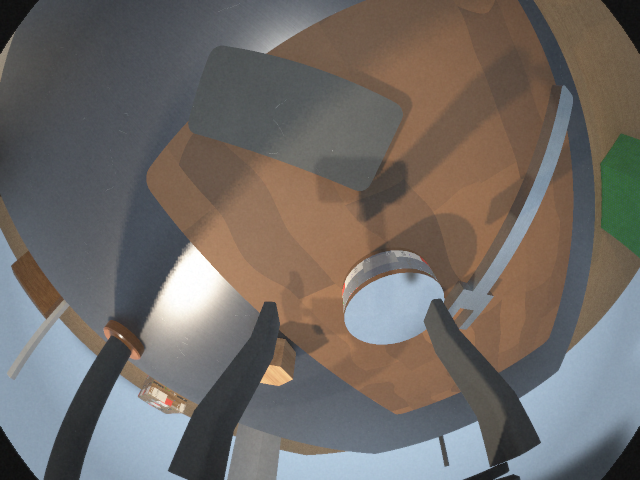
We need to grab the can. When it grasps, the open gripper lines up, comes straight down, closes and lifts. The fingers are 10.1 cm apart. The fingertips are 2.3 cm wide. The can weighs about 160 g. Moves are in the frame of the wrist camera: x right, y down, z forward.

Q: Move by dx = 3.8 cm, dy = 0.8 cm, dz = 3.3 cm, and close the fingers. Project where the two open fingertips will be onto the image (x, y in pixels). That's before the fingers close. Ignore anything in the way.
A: (333, 311) and (448, 305)

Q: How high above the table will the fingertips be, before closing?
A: 3.1 cm

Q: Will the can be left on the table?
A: No.
